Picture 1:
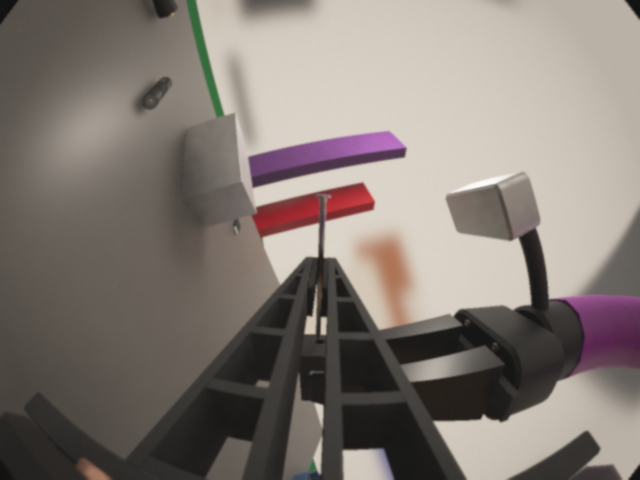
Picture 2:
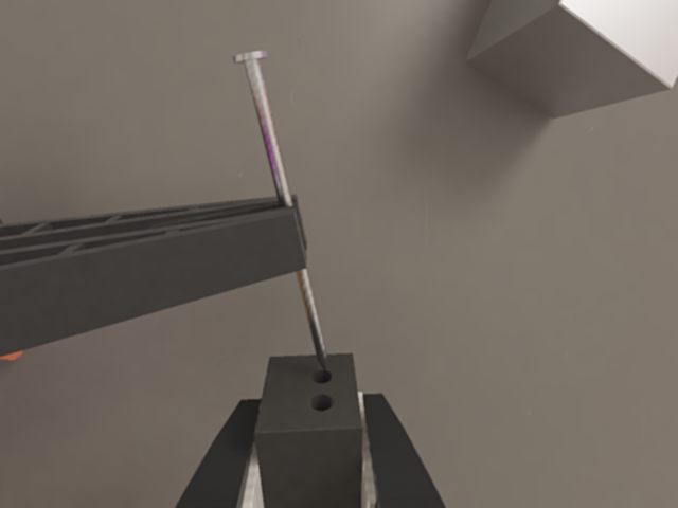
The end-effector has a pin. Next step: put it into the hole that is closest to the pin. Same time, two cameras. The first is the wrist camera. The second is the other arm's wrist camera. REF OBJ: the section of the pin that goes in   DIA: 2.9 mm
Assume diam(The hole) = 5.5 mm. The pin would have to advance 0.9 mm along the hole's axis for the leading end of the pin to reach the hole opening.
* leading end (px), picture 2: (325, 371)
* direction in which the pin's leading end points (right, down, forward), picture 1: [-0.03, 0.96, 0.26]
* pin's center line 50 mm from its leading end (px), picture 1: (321, 251)
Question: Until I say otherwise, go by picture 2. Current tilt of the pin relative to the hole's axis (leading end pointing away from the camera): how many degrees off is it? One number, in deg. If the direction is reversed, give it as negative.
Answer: 3
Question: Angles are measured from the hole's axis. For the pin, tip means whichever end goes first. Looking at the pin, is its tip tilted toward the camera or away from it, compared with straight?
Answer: away
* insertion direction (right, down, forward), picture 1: [0.01, 0.99, 0.11]
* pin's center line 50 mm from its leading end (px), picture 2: (282, 189)
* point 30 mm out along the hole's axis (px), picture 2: (318, 272)
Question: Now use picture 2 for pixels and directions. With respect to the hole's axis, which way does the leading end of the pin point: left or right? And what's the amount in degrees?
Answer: right, 9°
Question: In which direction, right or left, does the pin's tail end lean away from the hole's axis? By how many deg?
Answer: left, 9°
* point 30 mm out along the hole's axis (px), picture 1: (318, 289)
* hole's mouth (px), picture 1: (319, 341)
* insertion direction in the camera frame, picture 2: [0.01, 0.93, 0.37]
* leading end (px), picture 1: (317, 339)
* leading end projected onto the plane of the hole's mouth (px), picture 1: (318, 340)
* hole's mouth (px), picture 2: (321, 376)
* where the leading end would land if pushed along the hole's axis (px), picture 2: (325, 373)
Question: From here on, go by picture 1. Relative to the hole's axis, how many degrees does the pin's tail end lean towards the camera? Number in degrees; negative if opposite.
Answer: 9
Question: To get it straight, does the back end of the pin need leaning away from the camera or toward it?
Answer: Away from the camera
